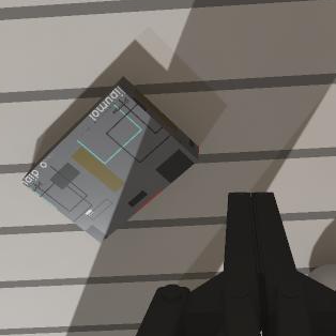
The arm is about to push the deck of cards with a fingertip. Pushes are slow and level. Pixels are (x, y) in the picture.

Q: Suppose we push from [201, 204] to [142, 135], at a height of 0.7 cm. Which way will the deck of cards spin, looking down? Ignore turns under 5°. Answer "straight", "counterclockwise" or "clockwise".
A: counterclockwise
